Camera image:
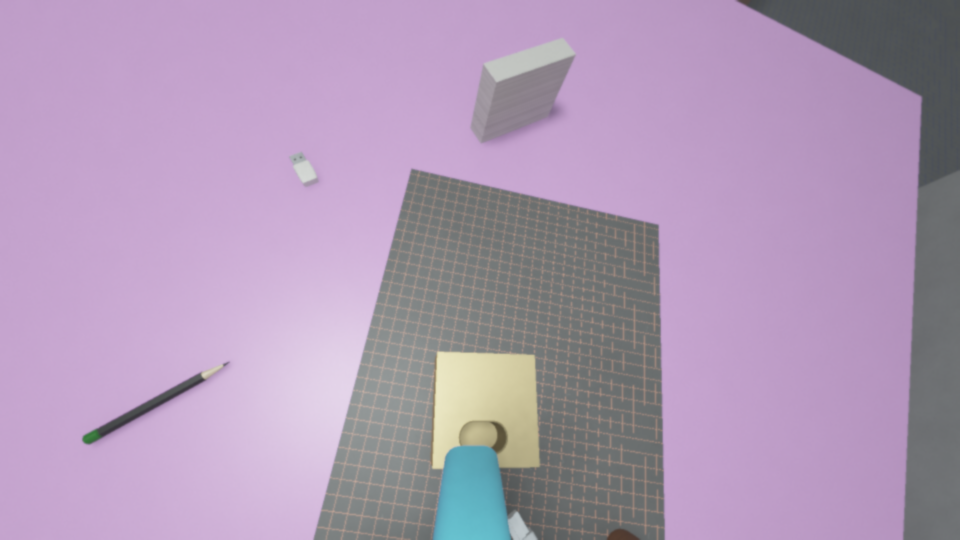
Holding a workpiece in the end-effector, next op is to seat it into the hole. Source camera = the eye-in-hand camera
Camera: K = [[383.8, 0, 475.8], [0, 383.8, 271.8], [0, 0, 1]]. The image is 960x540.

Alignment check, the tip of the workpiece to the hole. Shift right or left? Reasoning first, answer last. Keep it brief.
Tip at (471, 461), hole at (483, 437)
Gap along the axis ≈ 45.5 mm
Pushed straight in, it lands at (461, 453)
Its miss has a component of 22.2 px left
Scale that way ≈ 1.46 px/mm
Offset = 22.2 / 1.46 = 15.2 mm
Final answer: right
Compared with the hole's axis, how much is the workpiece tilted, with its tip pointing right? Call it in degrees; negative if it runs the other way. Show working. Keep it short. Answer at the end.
Tip at (471, 461)
50 mm back along its center line: (471, 514)
If it were straight, that would be at (487, 475)
The difference has a component of 14.9 px left
At about 2.27 px/mm, that's 14.9 / 2.27 = 6.6 mm
Its rear end leans asin(6.6 / 50) = 8° that way, so its tip points right
Final answer: 8
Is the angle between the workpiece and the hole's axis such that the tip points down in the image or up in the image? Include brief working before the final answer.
Tip at (471, 461)
50 mm back along its center line: (471, 514)
If it were straight, that would be at (487, 475)
The difference has a component of 40.6 px down in the image
At about 2.62 px/mm, that's 40.6 / 2.62 = 15.5 mm
Its rear end leans asin(15.5 / 50) = 18° that way, so its tip points up in the image
Final answer: up
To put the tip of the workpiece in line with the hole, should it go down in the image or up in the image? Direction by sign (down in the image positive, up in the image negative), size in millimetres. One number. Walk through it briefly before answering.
Tip at (471, 461), hole at (483, 437)
Gap along the axis ≈ 45.5 mm
Pushed straight in, it lands at (461, 453)
Its miss has a component of 16.0 px down in the image
Scale that way ≈ 1.61 px/mm
Offset = 16.0 / 1.61 = 9.9 mm
Final answer: -9.9
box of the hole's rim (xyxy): [460, 421, 506, 453]
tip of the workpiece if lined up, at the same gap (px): (497, 442)
